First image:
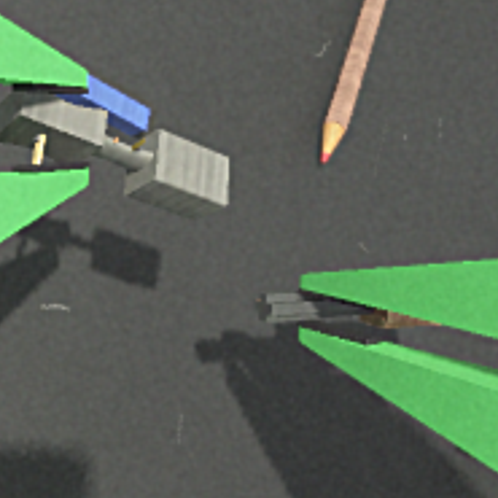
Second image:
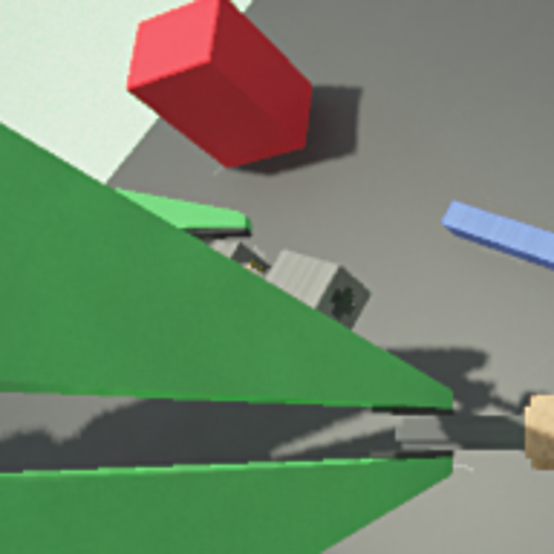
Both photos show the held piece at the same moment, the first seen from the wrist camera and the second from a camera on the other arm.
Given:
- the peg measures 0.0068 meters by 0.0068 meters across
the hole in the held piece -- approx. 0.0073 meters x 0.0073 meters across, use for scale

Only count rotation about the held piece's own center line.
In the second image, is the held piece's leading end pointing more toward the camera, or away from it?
Toward
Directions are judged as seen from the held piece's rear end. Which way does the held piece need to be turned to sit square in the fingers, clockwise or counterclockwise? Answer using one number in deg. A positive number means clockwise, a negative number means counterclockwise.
+23
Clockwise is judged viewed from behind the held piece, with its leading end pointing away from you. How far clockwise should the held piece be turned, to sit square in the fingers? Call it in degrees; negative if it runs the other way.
+23
